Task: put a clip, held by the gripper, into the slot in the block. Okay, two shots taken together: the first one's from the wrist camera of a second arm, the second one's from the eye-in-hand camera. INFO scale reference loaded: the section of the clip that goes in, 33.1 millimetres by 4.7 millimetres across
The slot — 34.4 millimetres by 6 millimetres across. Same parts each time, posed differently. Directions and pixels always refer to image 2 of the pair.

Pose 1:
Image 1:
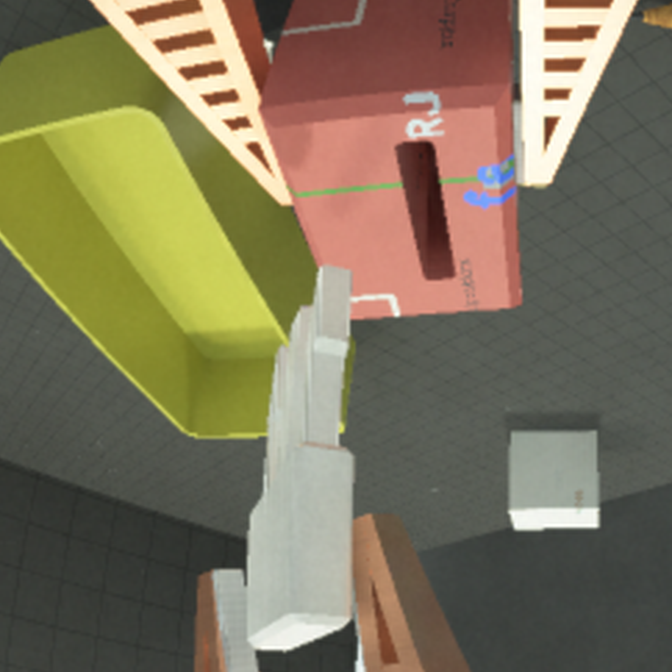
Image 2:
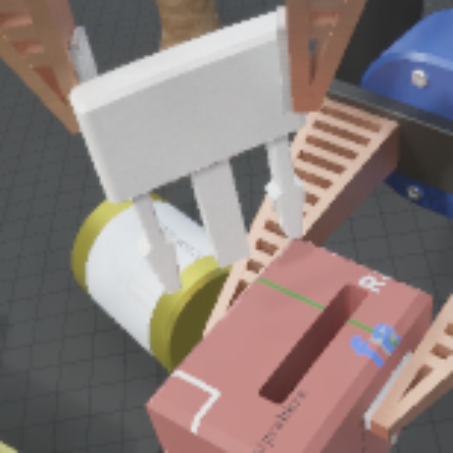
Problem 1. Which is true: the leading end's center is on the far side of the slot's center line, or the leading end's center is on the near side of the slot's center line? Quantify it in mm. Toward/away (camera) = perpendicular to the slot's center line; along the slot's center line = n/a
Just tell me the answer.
far side, 11 mm

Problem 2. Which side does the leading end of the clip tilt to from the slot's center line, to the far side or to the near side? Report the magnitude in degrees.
far side, 2°

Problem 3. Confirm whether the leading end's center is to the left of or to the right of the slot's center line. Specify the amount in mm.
left, 14 mm

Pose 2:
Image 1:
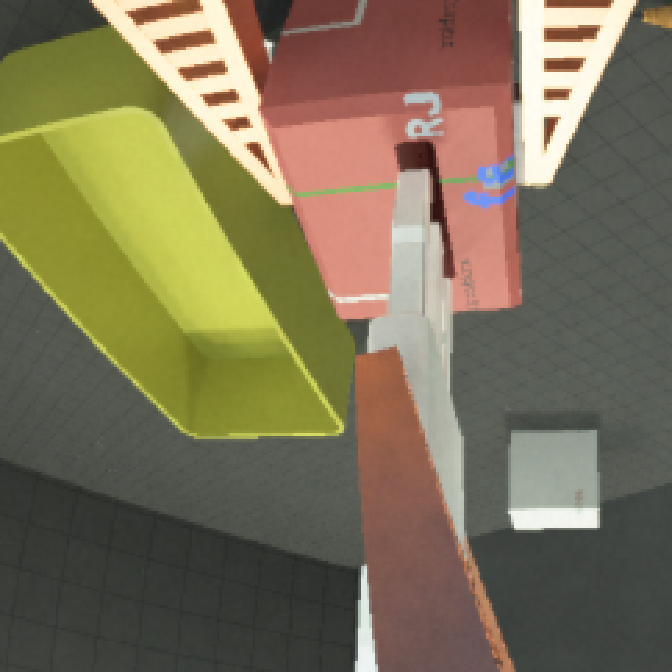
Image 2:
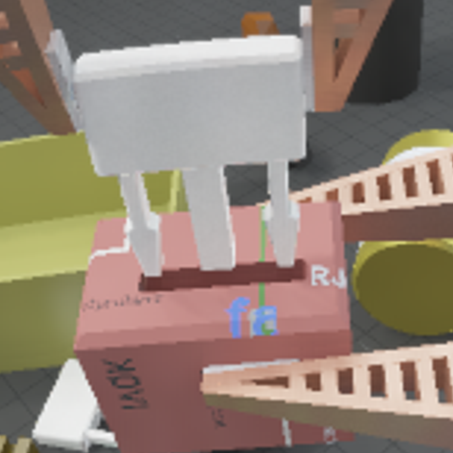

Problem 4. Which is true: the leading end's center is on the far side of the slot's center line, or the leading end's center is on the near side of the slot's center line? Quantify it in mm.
0 mm

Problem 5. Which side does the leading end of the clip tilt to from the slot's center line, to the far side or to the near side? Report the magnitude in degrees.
0°

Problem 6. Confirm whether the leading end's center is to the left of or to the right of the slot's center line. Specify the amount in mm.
0 mm

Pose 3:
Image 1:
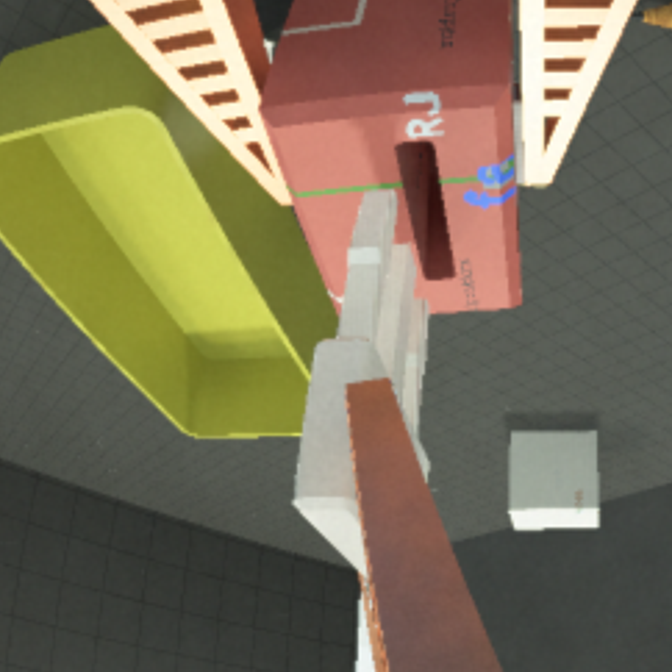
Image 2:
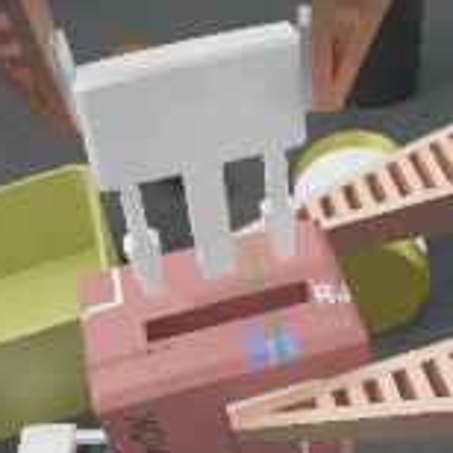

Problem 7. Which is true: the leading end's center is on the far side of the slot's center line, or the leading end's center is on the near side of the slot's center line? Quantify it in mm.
far side, 4 mm

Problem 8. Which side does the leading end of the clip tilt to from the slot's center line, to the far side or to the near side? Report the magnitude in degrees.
near side, 3°

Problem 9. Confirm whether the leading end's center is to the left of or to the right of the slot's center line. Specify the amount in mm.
0 mm
